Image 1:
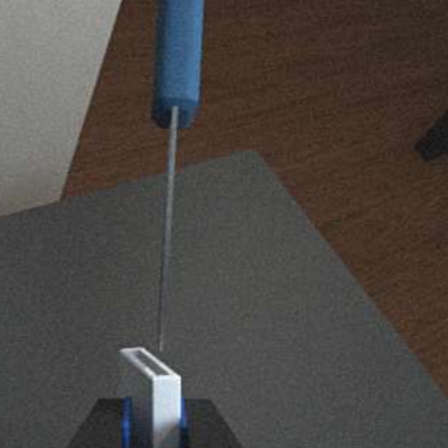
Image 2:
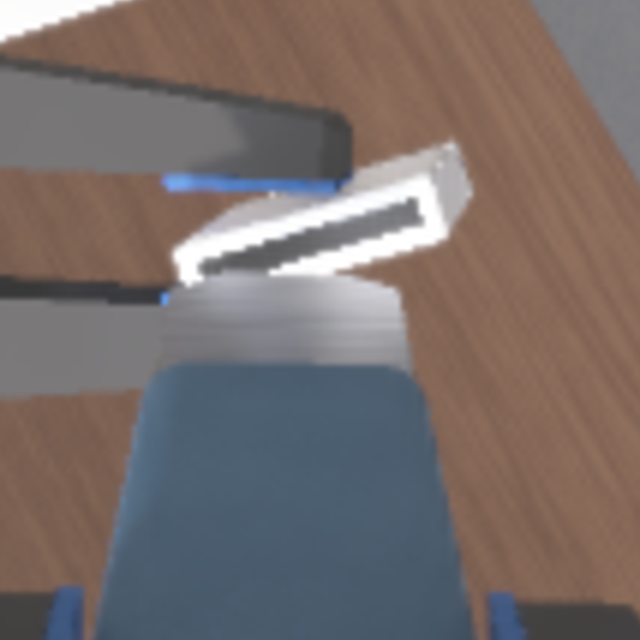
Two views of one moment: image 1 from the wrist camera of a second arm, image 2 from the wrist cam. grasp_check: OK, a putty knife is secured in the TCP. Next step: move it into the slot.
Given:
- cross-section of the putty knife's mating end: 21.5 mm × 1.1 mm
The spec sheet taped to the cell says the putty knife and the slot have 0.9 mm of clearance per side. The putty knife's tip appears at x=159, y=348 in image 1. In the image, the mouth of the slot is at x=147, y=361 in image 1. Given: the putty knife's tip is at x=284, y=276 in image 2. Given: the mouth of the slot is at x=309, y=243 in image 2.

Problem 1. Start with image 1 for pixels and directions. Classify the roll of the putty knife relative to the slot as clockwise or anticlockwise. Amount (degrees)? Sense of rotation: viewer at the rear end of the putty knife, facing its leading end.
Clockwise, 18 deg
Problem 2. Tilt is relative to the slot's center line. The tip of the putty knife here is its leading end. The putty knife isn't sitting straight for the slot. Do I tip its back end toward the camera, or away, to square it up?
Toward
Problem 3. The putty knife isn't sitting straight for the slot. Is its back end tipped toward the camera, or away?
Away
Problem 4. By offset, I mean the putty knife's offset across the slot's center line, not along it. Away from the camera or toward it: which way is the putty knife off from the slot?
toward
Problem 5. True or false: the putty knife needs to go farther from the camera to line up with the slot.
True
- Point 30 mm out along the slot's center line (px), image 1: x=146, y=231
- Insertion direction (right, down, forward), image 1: [0.01, 1.00, -0.02]
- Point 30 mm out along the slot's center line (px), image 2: x=264, y=287
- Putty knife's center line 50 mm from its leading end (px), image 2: x=284, y=412
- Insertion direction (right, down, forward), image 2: [0.19, 0.08, 0.98]
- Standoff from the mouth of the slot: 3 mm
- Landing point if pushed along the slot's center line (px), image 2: x=288, y=271
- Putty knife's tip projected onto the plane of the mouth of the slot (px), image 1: x=159, y=363
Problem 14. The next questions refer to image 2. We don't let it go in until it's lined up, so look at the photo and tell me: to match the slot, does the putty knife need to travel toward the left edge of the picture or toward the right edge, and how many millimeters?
Toward the right edge, 2 mm
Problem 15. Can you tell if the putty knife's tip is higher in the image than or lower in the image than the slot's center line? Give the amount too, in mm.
Lower, 3 mm
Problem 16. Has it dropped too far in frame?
Yes
